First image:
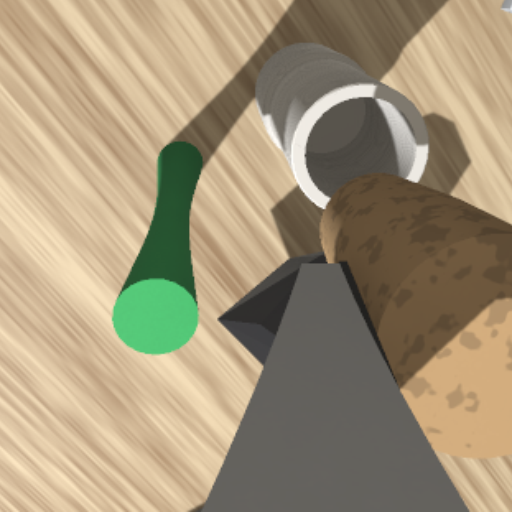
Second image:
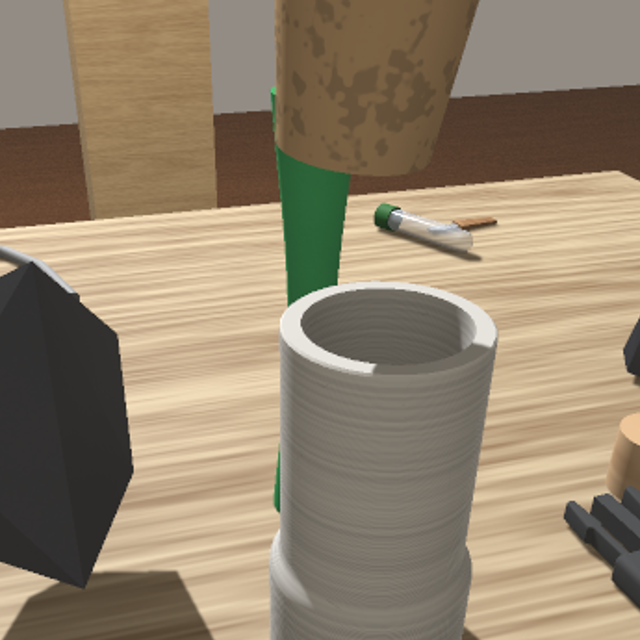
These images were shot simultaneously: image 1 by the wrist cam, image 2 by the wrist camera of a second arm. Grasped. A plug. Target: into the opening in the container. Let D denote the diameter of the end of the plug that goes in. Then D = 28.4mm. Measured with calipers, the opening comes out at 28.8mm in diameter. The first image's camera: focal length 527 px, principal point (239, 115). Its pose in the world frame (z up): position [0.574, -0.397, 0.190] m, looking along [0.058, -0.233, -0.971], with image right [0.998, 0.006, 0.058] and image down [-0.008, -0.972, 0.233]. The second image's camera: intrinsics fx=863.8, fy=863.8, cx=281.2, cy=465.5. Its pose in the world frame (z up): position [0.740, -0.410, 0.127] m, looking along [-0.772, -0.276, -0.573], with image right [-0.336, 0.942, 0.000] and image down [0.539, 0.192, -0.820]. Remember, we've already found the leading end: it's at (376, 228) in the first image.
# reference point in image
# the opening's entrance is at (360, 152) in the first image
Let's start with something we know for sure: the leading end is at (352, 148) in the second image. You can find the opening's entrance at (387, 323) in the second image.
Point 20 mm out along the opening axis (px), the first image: (386, 180)
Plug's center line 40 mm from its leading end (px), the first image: (473, 329)
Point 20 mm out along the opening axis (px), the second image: (397, 202)
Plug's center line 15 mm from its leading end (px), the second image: (368, 41)
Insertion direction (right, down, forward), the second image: [0.00, 0.82, 0.57]
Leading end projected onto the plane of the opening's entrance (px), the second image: (345, 307)
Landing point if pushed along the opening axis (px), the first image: (344, 183)
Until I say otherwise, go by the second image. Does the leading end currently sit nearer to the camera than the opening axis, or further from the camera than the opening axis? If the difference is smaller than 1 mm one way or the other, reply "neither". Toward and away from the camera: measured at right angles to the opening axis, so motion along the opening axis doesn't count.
Further
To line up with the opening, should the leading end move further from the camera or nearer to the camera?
Nearer
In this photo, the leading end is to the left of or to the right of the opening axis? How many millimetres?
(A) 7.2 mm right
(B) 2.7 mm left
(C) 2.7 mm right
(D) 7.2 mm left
D
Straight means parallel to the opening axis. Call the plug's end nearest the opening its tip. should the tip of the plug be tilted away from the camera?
no
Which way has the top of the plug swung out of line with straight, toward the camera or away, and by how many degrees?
Toward the camera, 2°
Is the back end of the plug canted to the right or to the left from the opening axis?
Right
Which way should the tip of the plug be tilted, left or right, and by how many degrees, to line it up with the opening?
Right, 6 degrees
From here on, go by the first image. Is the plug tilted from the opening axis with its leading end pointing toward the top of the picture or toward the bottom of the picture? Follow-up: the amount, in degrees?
Down, 6°
